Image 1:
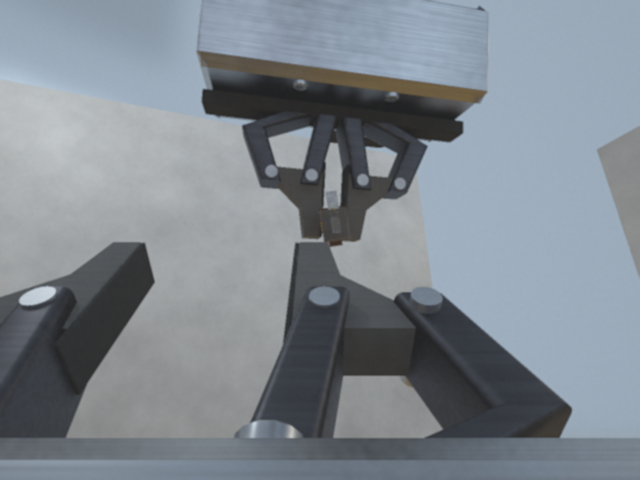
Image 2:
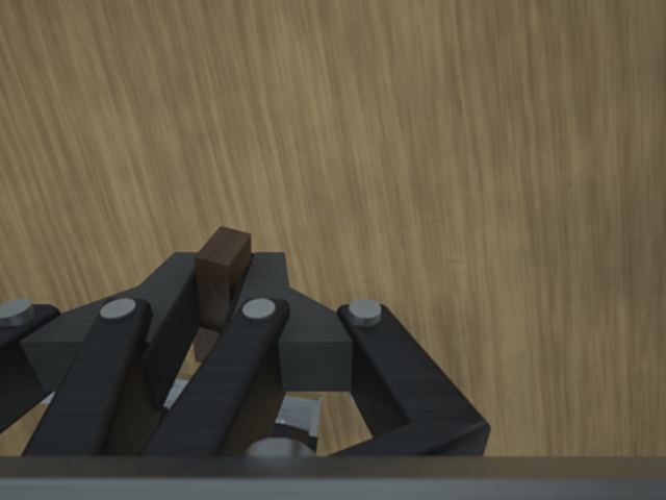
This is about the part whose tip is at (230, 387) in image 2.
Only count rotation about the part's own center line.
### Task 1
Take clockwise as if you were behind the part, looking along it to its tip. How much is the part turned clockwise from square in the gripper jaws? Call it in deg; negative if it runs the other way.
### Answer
13.1

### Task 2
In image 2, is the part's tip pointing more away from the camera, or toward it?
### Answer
Away

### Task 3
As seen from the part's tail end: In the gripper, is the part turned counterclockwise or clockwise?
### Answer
Clockwise

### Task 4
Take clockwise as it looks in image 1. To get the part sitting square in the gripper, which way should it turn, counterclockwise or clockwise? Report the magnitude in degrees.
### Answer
Clockwise, 13.1°
